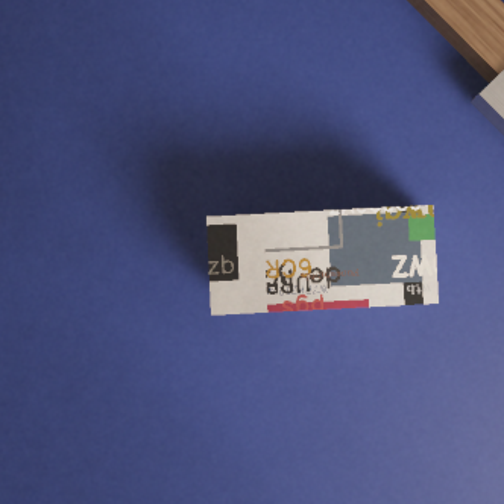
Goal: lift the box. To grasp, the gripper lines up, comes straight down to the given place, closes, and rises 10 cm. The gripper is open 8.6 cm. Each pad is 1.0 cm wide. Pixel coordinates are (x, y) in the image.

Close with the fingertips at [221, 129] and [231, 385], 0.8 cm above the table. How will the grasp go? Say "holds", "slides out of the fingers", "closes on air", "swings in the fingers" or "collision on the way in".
holds
